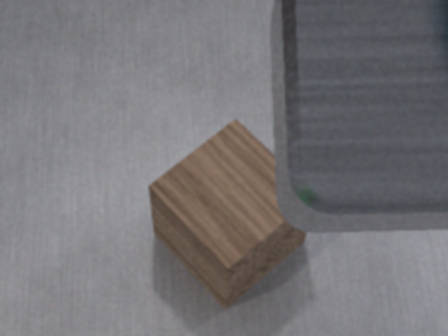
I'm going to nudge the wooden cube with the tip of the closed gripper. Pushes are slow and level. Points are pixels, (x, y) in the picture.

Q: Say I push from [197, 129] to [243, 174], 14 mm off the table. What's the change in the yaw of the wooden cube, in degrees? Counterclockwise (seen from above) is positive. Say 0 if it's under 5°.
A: -25
